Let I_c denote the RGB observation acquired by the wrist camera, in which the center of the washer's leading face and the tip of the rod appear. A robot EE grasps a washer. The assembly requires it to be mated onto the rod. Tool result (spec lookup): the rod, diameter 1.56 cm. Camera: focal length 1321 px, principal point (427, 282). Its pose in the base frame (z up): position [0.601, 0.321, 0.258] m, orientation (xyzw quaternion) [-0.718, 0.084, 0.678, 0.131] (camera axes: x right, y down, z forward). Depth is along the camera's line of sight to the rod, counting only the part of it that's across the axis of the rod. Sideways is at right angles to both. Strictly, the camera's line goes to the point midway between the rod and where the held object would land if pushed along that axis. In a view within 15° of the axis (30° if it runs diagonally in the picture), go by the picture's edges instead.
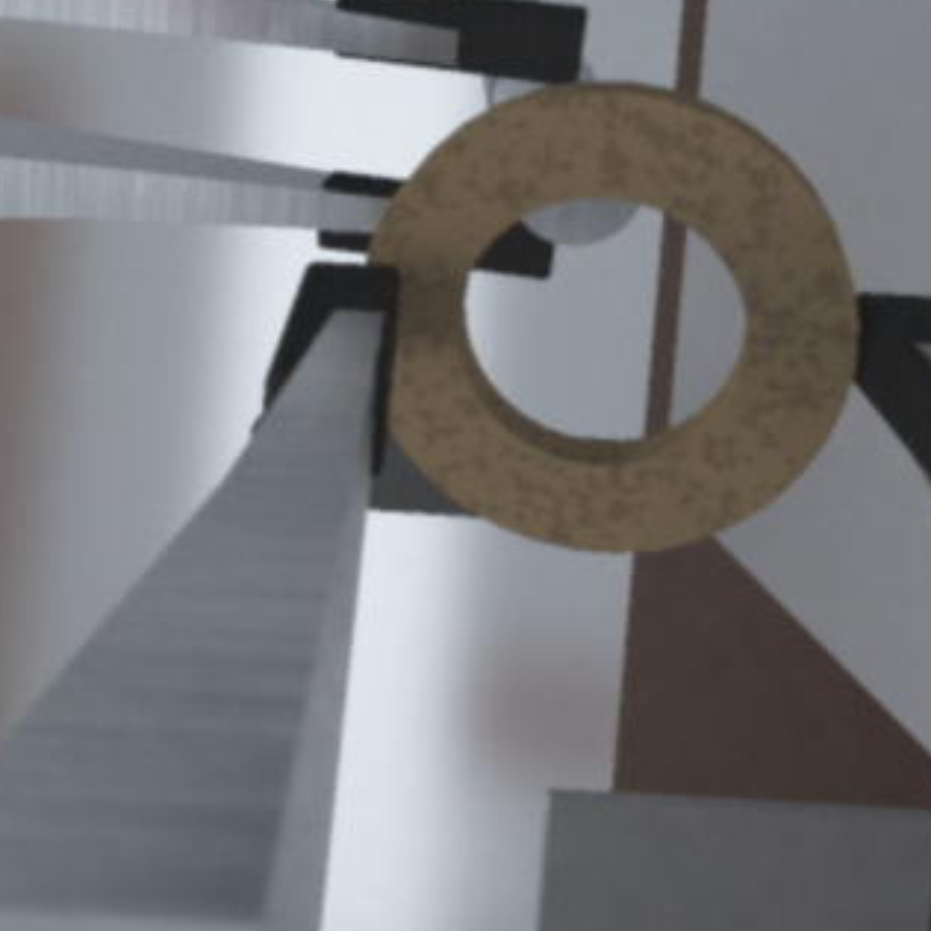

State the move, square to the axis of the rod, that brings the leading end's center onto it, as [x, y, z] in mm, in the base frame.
[5.1, 7.4, 1.5]
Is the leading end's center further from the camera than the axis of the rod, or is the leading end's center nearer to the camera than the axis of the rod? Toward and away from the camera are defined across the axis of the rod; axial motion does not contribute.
further
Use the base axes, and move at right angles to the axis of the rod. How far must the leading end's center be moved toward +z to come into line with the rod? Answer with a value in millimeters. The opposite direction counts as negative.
1.5
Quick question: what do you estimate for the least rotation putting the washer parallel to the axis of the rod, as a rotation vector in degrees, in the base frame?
[5, 8, 4]
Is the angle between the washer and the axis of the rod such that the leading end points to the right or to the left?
right
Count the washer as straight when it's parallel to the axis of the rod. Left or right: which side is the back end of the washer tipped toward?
Left
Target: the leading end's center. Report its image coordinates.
(602, 315)
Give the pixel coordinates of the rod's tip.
(577, 178)
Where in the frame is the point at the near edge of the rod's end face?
(552, 114)
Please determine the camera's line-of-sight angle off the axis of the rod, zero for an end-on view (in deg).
14
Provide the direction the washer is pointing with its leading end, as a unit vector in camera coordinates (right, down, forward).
[0.19, -0.34, 0.92]
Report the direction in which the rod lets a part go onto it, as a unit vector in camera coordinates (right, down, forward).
[0.01, -0.29, 0.96]
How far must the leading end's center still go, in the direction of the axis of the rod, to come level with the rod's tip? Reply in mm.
Hard to tell when looking along the axis: about 9 to 25 mm. A look from the side would settle it.
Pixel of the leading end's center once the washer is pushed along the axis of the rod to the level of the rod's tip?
(581, 256)
